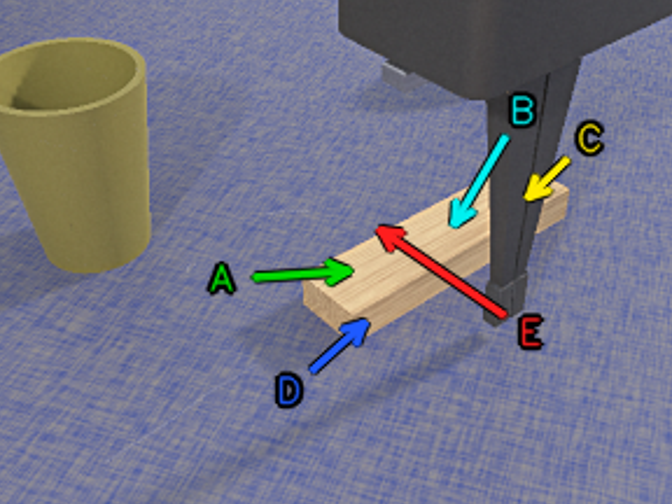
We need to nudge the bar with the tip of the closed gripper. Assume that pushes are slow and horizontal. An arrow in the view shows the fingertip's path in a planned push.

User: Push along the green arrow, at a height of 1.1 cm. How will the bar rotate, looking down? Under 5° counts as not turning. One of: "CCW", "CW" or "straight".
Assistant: CCW
